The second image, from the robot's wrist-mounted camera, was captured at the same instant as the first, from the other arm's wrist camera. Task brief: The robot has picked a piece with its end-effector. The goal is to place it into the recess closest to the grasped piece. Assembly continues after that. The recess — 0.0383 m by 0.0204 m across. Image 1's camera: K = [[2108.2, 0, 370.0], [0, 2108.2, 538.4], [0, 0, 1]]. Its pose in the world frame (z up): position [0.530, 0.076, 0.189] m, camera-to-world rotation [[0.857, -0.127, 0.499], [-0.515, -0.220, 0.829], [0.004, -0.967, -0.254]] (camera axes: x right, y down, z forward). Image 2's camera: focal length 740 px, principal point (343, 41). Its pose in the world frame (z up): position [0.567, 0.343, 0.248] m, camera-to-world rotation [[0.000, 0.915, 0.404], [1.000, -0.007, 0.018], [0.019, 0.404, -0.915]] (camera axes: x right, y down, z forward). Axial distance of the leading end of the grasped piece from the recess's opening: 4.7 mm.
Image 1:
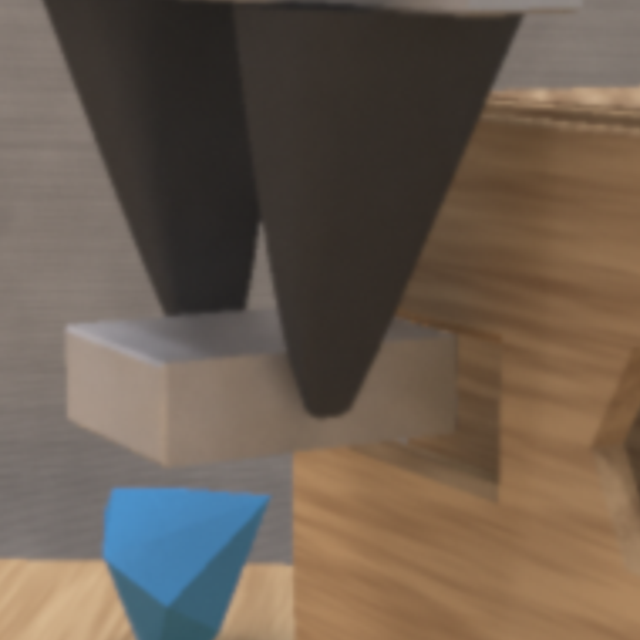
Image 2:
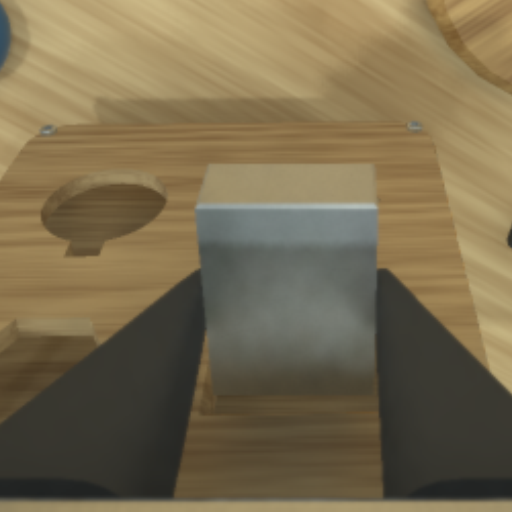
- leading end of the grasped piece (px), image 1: (400, 365)
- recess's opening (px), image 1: (420, 395)
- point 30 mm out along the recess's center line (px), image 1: (241, 415)
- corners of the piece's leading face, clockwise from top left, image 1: (347, 307), (458, 339), (456, 427), (346, 388)
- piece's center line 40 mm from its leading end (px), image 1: (151, 390)
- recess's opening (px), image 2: (305, 365)
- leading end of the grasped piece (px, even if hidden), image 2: (295, 369)
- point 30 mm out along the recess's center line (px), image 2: (302, 254)
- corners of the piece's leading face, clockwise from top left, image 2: (226, 345), (368, 345), (370, 395), (217, 395)
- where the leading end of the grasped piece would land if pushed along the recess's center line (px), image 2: (296, 386)
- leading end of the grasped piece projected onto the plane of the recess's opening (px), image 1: (427, 362)
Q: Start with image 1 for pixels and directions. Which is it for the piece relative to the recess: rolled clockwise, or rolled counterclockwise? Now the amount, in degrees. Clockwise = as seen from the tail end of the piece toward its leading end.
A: clockwise, 1 degree
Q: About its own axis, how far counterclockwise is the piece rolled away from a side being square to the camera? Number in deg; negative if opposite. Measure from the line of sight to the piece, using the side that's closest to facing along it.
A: -13
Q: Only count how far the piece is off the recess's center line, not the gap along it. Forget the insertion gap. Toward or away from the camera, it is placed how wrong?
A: Too much toward the camera
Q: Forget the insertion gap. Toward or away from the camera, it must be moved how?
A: Away from the camera
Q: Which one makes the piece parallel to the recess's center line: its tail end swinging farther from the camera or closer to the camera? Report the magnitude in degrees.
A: 0 degrees
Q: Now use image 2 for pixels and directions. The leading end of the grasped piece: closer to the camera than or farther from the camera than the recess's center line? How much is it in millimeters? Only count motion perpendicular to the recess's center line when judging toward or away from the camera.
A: closer, 5.2 mm
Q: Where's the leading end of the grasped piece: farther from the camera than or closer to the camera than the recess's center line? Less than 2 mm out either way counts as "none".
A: closer
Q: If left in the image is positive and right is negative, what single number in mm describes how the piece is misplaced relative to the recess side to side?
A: +2.1 mm
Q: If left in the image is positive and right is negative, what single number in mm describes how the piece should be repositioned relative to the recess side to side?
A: -2.1 mm
